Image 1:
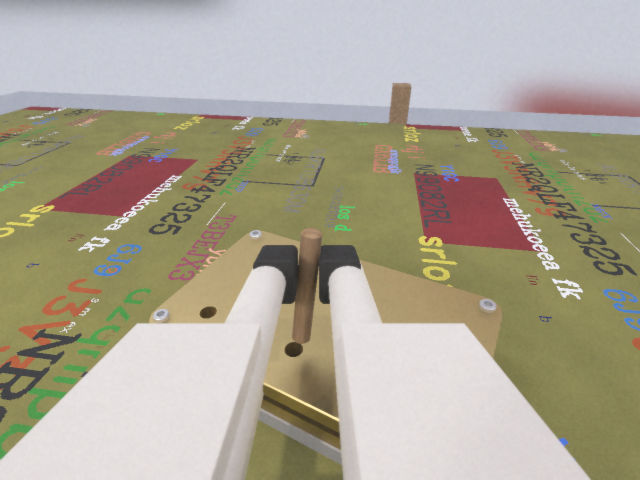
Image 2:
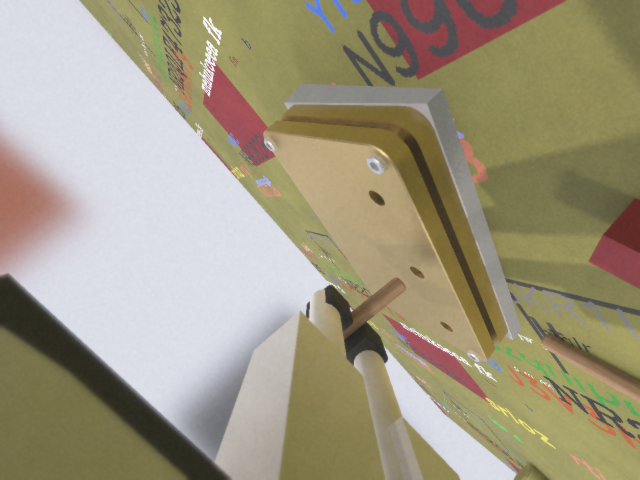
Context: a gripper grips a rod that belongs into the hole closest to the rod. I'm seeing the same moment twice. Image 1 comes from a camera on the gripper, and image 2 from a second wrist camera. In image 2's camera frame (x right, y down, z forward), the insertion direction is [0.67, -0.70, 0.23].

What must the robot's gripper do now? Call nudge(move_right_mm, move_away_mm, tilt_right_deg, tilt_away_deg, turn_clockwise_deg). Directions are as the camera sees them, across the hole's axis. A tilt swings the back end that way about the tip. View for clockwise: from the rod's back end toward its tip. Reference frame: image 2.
nudge(1.8, 3.1, 10, -6, 0)
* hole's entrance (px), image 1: (293,349)
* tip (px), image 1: (301,339)
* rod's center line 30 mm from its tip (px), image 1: (309,253)
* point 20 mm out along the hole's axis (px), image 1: (289,304)
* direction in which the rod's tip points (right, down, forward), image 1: [-0.10, 0.89, 0.44]
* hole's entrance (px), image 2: (417,272)
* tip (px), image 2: (401,282)
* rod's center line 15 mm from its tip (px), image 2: (367,310)
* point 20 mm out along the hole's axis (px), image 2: (381,315)
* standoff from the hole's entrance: 7 mm
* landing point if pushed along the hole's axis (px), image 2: (415,266)
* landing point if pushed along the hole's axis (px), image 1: (302,354)

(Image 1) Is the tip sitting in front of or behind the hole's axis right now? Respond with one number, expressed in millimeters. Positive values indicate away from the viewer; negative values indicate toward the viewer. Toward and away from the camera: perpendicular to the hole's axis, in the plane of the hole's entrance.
-3
